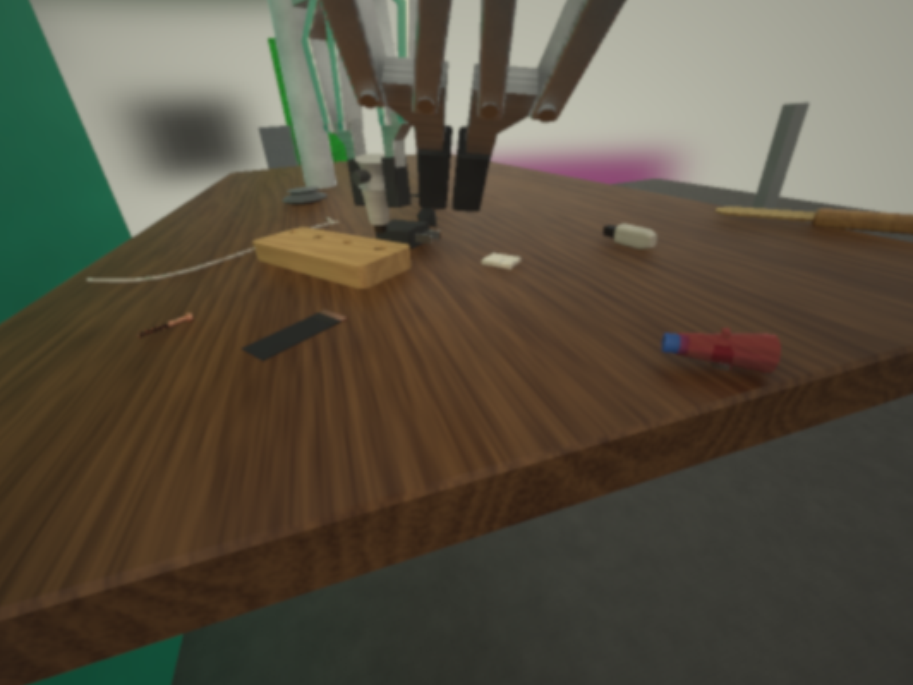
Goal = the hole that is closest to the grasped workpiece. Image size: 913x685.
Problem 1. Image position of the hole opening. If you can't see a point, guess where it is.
(379,248)
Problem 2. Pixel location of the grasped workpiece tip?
(380,230)
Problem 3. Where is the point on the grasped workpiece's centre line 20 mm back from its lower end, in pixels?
(377,201)
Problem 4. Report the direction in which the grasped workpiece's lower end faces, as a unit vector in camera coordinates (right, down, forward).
[0.01, 0.79, 0.61]
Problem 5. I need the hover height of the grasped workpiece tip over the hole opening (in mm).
12
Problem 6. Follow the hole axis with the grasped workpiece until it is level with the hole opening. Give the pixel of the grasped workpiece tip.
(383,248)
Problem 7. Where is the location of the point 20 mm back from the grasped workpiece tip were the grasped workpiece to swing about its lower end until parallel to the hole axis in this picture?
(376,199)
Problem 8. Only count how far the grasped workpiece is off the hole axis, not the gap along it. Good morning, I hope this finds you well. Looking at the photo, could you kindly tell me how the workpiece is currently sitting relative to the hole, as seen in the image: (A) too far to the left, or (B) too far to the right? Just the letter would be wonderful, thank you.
B
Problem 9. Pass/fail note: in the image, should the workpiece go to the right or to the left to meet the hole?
To the left
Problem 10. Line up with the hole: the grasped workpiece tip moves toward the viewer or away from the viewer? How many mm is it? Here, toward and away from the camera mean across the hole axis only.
Can't tell exactly from this view: probably between 7 mm toward and 11 mm away. I'd look again from closer, or from another side.
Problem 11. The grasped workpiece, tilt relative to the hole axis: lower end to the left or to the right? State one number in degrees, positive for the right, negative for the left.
-2
